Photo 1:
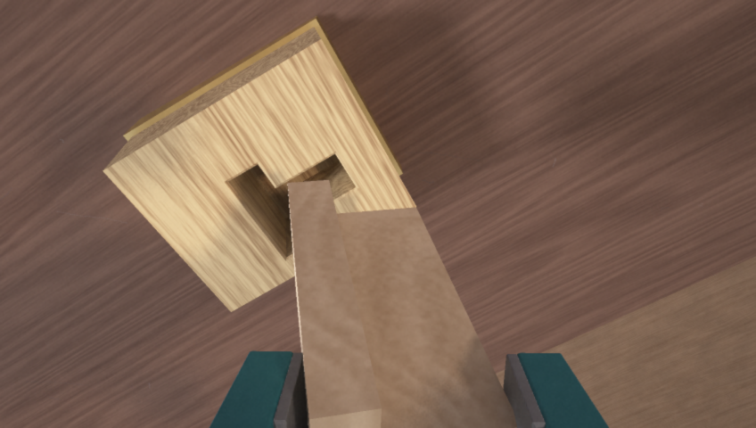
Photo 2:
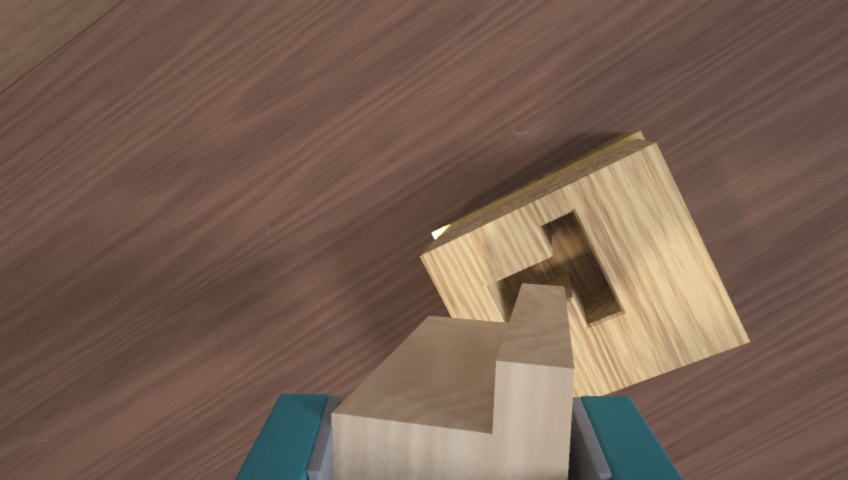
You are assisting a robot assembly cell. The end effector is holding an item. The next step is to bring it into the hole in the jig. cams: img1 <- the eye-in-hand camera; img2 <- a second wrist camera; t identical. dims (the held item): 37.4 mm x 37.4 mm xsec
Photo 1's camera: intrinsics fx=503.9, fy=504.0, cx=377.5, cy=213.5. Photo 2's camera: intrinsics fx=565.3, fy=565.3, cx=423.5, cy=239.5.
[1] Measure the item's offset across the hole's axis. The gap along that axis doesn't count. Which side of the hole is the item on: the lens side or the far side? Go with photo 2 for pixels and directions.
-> the far side
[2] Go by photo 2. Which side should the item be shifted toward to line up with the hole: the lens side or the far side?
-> the lens side
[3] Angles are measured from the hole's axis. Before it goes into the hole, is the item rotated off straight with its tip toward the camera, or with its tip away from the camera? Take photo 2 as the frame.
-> It's rotated with its tip away from the camera.
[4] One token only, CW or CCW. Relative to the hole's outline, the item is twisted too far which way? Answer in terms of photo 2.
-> CW
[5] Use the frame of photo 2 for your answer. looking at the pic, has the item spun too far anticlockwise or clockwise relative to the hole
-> clockwise
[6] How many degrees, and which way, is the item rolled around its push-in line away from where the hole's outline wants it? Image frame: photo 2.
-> 29° clockwise.
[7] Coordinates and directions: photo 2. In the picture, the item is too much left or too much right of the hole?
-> Too much left
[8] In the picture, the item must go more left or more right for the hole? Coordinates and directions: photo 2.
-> More right
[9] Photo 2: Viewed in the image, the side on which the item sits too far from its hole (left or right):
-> Left
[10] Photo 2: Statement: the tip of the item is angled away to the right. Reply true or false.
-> true
